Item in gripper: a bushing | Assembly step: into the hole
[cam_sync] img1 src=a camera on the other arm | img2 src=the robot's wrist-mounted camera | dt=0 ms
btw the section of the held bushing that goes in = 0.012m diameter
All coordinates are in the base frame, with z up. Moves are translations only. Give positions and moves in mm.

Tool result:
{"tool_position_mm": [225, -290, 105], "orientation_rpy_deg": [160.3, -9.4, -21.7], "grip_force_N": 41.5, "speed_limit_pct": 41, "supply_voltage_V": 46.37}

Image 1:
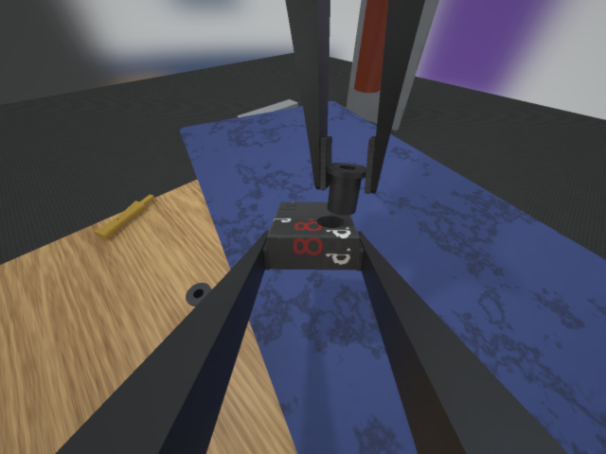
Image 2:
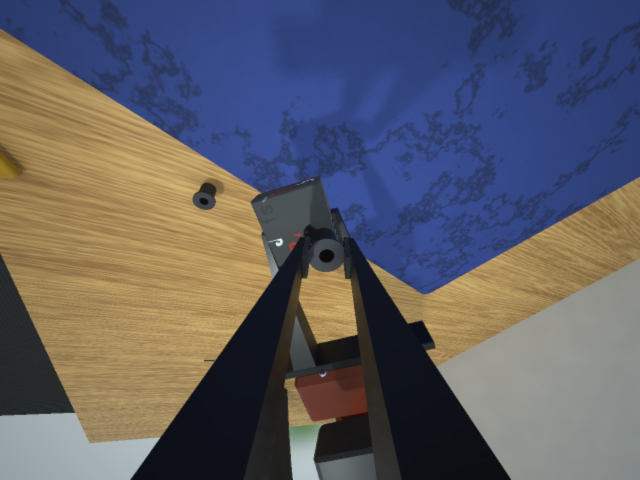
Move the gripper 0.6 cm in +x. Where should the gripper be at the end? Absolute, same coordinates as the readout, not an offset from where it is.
[231, -290, 105]
